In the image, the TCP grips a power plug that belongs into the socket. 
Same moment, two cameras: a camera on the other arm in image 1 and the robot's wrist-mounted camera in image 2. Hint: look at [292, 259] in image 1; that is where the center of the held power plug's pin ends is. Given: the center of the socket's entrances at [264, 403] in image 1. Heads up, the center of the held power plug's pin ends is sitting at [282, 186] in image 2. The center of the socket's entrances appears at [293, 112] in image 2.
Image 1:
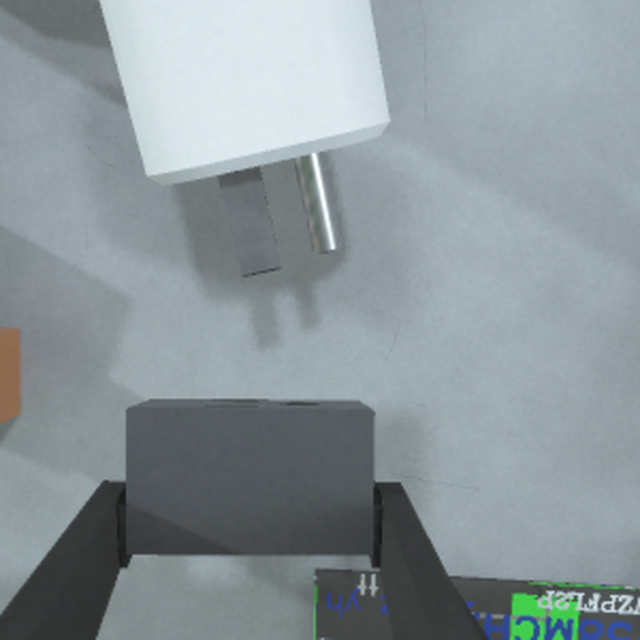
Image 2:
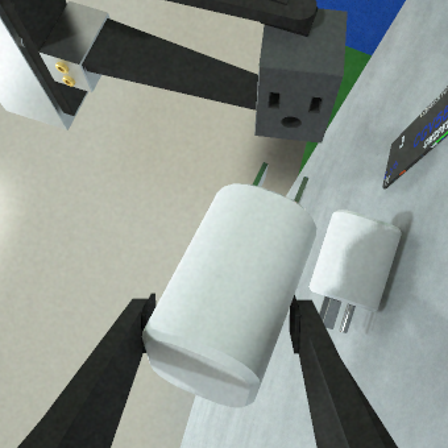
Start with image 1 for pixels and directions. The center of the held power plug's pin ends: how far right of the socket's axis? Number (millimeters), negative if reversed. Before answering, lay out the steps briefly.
Leading end at [292, 259], socket at [264, 403]
Gap along the axis ≈ 23.7 mm
Pushed straight in, it lands at [291, 404]
Its miss has a component of 26.4 px right
Scale that way ≈ 6.05 px/mm
Offset = 26.4 / 6.05 = 4.4 mm
Answer: 4.4
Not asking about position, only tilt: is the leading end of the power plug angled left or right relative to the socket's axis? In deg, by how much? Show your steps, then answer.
Leading end at [292, 259]
30 mm back along its center line: [249, 65]
If it were straight, that would be at [294, 71]
The difference has a component of 43.7 px left
At about 6.4 px/mm, that's 43.7 / 6.4 = 6.8 mm
Its rear end leans asin(6.8 / 30) = 13° that way, so its leading end points right
Answer: right, 13 degrees
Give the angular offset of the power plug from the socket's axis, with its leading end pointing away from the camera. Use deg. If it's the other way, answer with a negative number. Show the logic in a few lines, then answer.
If it were straight, the power plug would be seen about 96° from end-on
It's seen about 81° from end-on
Its rear end leans 96 - 81 = 15° toward the camera, so its leading end points away from the camera
Answer: 15
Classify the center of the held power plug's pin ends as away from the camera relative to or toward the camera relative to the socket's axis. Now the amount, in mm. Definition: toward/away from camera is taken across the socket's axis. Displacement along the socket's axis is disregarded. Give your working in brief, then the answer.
Image 1: leading end at [292, 259], socket at [264, 403]
Image 2: leading end at [282, 186], socket at [293, 112]
Let g be the gap along the axis, d the offset away from image 1's camera, and s the offset to the right in image 1
s ≈ 4.4 mm
In image 1 it looks 23.6 mm out along the axis: 1.0 g + 0.06 d = 23.6
In image 2 it looks -1.0 mm across the axis (right is positive): 1.0 d - 0.05 s = -1.0
Solving: g = 23.6 mm, d = -0.8 mm
Answer: toward, 0.8 mm
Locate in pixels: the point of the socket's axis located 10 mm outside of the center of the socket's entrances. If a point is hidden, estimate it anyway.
[265, 343]
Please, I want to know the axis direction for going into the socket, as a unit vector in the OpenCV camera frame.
[-0.01, 1.00, 0.06]
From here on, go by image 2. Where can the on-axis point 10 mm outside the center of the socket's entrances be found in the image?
[290, 140]
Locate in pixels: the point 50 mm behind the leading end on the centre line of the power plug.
[219, 328]
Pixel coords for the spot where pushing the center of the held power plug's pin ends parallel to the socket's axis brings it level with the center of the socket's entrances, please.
[289, 119]
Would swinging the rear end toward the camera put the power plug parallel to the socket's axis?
no
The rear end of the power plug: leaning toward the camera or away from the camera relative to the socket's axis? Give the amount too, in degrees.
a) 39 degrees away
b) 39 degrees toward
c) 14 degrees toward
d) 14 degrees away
c
